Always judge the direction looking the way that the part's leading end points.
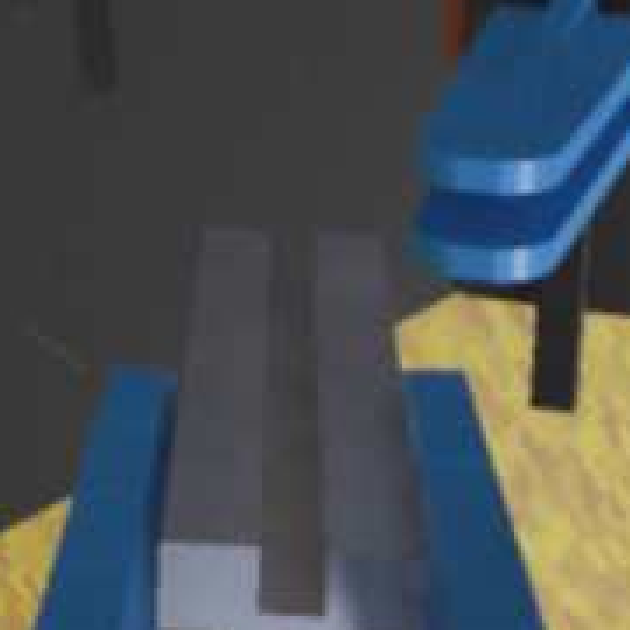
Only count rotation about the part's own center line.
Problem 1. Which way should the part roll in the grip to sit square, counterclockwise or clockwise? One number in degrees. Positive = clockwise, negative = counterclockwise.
-4
